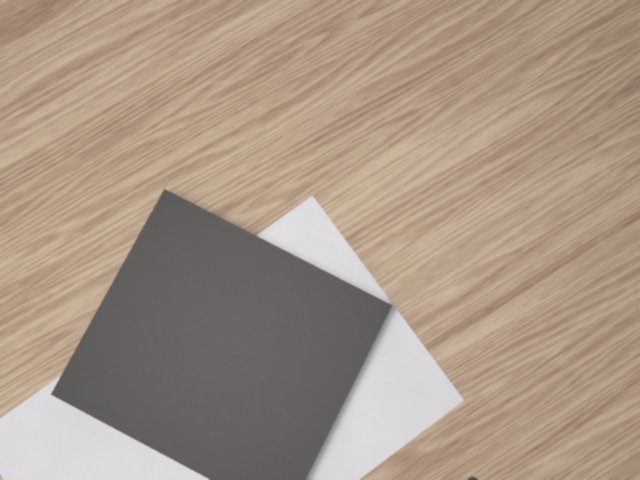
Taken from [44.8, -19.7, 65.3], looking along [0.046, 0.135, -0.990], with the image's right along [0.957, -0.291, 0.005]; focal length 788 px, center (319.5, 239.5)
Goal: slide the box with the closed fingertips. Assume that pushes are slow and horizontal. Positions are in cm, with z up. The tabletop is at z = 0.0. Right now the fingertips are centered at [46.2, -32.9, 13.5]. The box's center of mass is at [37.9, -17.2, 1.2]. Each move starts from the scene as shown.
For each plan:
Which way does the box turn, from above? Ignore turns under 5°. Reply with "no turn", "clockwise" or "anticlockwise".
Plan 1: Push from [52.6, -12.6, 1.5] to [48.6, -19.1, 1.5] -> clockwise
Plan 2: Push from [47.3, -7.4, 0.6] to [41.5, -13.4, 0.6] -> no turn
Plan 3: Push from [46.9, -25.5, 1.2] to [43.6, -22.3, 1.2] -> no turn
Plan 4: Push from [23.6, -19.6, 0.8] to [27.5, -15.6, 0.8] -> clockwise
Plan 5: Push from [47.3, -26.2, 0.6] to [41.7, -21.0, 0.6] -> no turn
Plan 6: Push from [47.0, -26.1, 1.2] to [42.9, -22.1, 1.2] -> no turn
